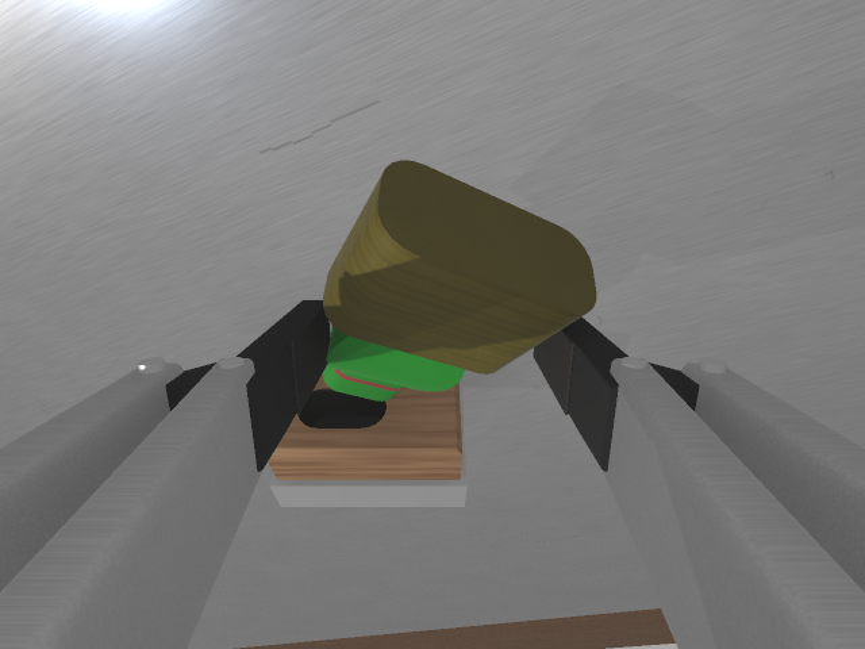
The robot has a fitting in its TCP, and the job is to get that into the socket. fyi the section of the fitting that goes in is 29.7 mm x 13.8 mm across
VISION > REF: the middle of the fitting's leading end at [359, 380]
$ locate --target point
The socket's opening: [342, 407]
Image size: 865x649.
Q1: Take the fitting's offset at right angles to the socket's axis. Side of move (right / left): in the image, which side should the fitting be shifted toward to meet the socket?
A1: Left

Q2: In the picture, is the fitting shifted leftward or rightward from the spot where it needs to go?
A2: It's shifted rightward.

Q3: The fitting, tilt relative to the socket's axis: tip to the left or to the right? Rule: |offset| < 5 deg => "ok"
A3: Left

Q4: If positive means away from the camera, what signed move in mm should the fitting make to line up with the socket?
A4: -4 mm

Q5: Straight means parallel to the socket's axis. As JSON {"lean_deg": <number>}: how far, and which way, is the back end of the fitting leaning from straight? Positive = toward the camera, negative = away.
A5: {"lean_deg": 22}

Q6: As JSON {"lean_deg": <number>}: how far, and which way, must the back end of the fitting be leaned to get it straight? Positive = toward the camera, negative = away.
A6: {"lean_deg": -22}

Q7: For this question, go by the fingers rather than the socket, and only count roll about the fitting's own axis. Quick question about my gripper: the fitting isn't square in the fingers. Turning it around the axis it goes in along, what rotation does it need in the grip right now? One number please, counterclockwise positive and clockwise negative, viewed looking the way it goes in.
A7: 4°

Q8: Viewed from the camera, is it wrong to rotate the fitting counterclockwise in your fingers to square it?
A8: No

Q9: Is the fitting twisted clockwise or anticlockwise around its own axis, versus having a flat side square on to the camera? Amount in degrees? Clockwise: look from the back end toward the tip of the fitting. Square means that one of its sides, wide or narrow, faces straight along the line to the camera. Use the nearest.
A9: 33 deg anticlockwise

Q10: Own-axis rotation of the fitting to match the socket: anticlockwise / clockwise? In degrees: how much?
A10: 0 deg

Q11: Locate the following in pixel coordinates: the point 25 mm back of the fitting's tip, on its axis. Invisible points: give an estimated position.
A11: [384, 354]

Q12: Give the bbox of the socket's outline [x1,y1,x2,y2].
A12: [297, 388, 386, 428]

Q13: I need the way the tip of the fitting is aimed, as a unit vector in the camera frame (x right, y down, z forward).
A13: [-0.46, 0.44, 0.77]

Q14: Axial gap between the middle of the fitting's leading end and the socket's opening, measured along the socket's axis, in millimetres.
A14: 9 mm

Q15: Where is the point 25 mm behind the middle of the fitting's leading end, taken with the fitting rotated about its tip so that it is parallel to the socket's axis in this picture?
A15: [351, 335]

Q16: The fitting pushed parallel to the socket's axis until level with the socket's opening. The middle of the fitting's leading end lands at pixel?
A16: [362, 394]

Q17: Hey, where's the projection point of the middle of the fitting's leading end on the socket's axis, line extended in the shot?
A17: [338, 393]

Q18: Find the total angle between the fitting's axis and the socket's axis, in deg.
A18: 31
